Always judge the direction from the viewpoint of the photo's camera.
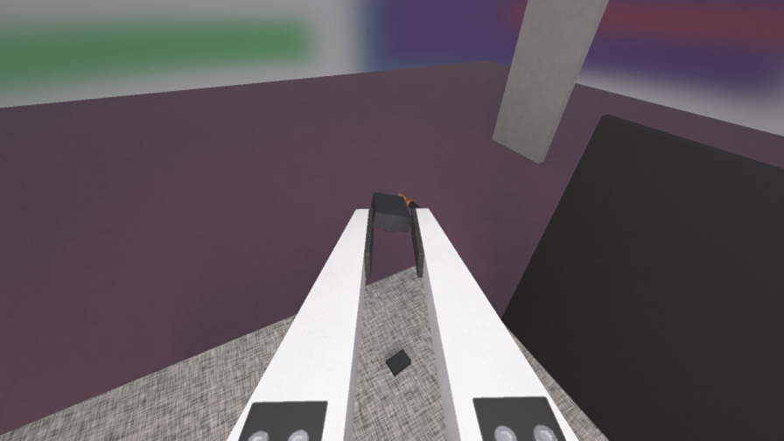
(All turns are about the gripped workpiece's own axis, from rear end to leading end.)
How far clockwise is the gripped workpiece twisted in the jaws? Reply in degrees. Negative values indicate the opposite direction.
13
